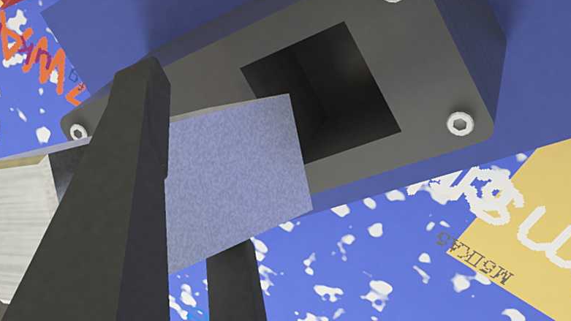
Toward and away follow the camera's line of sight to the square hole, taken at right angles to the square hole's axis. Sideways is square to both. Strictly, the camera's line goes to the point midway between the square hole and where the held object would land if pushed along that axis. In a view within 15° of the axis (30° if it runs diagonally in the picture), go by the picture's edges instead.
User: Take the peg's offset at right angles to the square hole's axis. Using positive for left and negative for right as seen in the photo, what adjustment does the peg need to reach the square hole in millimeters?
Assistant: -3 mm

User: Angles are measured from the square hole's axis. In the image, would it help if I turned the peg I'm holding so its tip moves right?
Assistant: No

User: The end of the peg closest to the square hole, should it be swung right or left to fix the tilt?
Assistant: It should be swung left.

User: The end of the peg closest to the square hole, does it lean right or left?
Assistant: It leans right.

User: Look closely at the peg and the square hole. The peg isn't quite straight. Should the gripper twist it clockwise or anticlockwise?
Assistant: anticlockwise

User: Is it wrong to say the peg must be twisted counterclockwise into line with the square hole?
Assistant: No

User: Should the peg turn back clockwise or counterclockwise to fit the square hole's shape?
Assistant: counterclockwise

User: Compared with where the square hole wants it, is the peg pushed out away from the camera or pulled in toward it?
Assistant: Pushed out
